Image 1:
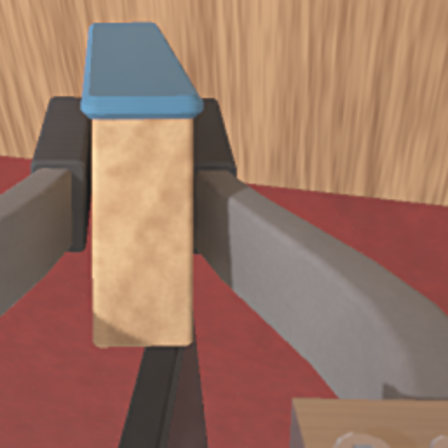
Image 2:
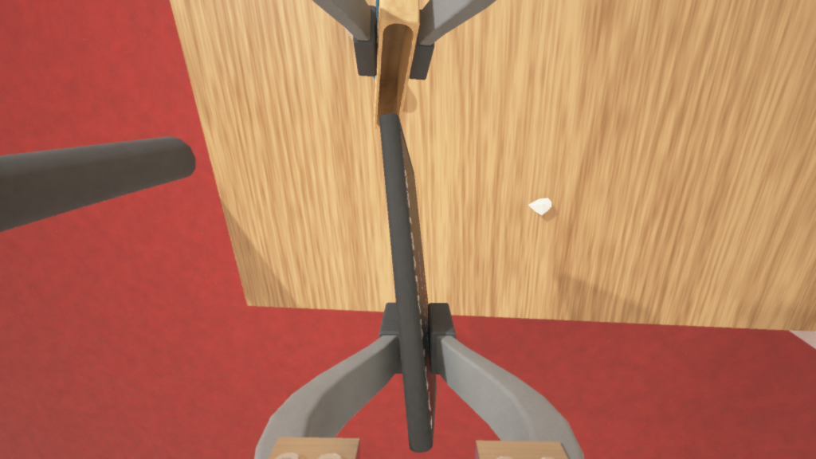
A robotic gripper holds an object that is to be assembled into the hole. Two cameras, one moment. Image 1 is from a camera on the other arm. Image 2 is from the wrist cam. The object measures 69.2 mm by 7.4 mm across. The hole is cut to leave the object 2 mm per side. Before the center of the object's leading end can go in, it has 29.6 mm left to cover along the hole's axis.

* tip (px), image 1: [154, 372]
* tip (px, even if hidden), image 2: [400, 150]

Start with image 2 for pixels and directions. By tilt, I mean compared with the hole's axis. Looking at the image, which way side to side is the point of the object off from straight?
Left
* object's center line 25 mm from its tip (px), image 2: [405, 203]
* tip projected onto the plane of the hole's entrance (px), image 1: [154, 226]
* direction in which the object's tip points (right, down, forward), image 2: [-0.10, -0.98, 0.16]

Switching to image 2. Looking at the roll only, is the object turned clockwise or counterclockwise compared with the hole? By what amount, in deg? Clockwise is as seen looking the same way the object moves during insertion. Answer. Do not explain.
13.7° counterclockwise

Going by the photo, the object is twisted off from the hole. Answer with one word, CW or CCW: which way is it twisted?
CCW
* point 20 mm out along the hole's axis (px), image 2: [390, 127]

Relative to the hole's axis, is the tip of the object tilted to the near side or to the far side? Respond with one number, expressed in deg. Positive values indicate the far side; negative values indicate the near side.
-2.9

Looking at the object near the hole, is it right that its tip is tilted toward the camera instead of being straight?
Yes
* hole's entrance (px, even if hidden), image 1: [131, 233]

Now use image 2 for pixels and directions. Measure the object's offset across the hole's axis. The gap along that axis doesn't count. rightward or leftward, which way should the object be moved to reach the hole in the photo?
leftward

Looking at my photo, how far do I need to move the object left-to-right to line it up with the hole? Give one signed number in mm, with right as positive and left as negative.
-4.4 mm
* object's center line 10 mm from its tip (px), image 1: [160, 420]
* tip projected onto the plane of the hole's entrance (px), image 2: [400, 93]
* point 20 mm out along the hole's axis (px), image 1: [131, 334]
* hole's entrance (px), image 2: [391, 88]

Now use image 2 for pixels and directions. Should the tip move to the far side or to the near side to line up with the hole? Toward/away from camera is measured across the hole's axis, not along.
near side

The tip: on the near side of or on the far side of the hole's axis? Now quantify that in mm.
3.4 mm to the far side

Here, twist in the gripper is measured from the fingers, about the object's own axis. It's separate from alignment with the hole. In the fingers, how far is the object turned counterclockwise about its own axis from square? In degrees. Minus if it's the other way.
4.5
